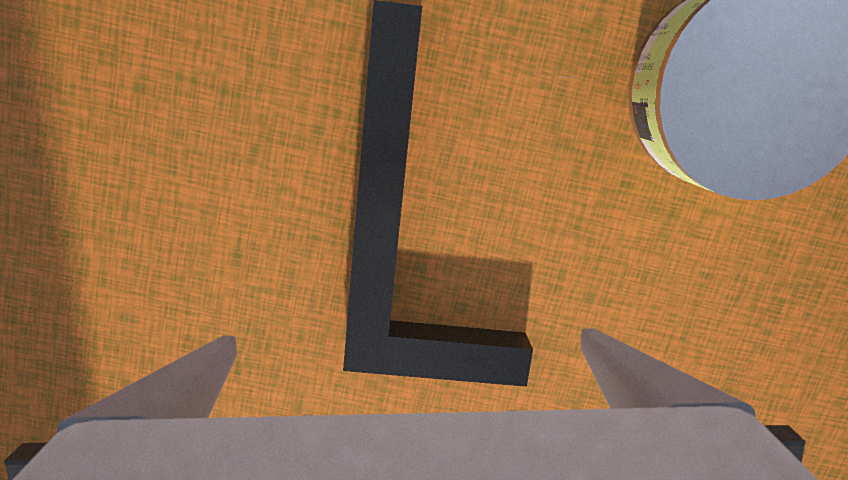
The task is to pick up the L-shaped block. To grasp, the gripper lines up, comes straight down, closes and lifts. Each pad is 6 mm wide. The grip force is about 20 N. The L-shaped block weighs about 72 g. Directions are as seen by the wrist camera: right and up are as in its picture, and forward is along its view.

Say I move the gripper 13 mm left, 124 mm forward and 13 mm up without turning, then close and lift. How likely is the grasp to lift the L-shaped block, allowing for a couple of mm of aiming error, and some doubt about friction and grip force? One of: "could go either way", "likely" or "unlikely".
could go either way
